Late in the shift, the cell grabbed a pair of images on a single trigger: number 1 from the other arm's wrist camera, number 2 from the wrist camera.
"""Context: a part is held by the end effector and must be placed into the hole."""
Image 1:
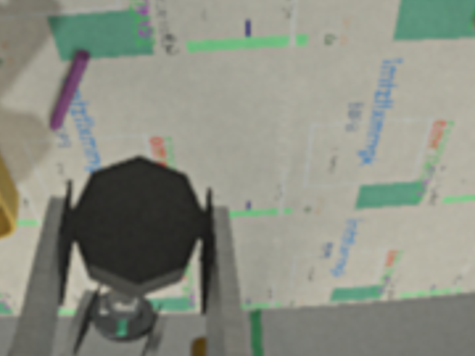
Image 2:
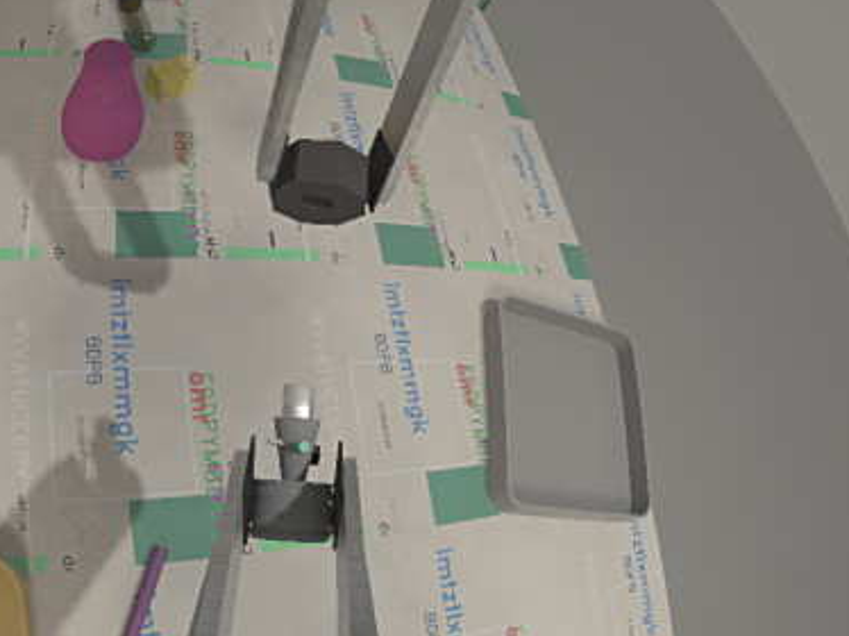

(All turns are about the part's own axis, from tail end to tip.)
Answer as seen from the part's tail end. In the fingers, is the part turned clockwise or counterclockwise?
clockwise
